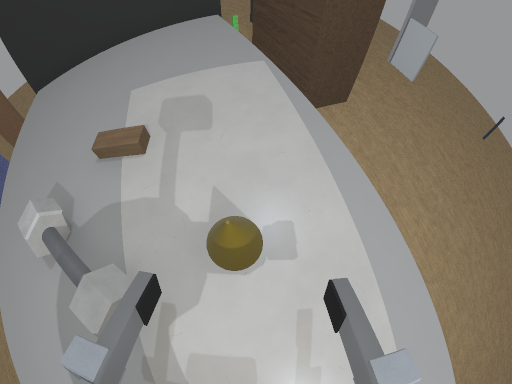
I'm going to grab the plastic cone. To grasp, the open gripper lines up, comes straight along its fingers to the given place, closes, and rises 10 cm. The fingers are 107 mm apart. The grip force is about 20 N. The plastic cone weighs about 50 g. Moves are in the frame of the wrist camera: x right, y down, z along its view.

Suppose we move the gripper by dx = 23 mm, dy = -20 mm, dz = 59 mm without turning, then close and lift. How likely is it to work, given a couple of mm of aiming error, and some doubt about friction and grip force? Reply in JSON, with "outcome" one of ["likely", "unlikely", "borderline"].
{"outcome": "borderline"}

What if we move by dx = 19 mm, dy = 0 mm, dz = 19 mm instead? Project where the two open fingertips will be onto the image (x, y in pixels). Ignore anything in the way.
(194, 275) and (341, 275)

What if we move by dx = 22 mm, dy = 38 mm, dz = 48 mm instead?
(209, 302) and (328, 301)
